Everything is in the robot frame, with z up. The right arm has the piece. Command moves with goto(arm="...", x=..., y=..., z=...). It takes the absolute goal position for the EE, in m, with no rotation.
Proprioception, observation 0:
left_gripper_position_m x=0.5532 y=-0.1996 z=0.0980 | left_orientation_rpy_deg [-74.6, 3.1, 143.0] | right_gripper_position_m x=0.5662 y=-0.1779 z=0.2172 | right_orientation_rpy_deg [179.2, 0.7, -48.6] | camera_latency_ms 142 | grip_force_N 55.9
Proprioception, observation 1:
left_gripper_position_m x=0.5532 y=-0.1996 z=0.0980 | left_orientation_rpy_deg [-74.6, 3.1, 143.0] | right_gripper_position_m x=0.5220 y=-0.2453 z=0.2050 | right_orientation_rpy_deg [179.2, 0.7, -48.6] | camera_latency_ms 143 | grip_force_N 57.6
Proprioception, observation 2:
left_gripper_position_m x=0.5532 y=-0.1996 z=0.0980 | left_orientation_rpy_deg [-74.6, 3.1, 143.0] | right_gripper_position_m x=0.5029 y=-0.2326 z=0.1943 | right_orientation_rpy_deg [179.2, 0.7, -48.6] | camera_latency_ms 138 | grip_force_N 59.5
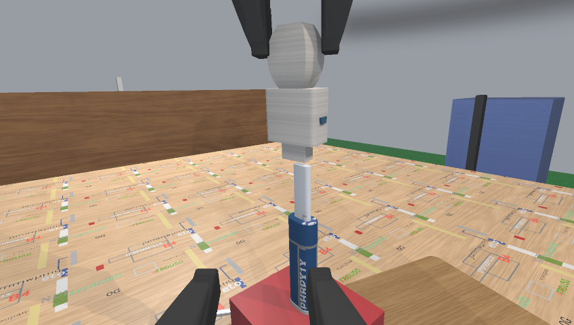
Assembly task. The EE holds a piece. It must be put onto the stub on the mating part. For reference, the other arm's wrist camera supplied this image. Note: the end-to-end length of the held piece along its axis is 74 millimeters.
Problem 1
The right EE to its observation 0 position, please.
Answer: goto(arm="right", x=0.5662, y=-0.1779, z=0.2172)

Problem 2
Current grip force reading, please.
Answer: 59.5 N

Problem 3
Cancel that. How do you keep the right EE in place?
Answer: goto(arm="right", x=0.5029, y=-0.2326, z=0.1943)
